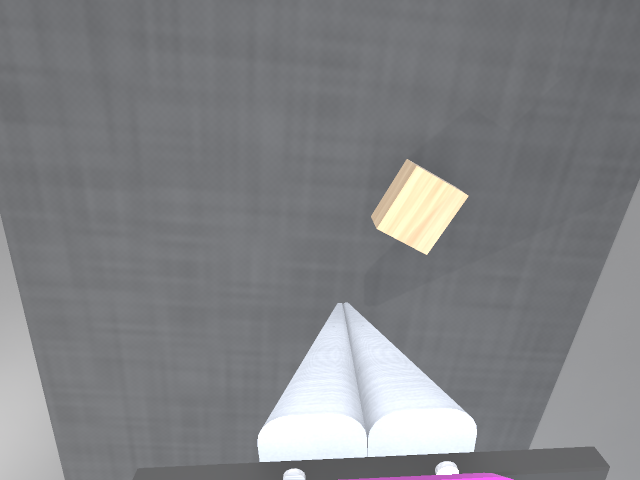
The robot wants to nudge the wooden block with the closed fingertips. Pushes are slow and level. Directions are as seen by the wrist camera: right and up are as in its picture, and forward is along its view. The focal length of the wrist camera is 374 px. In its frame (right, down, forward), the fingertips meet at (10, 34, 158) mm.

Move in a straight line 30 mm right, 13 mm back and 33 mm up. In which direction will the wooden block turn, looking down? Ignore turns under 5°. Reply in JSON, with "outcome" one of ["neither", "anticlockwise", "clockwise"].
{"outcome": "anticlockwise"}

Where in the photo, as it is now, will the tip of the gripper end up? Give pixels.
(422, 240)

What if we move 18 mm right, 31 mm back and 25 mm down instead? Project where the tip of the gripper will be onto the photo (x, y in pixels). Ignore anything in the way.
(400, 411)
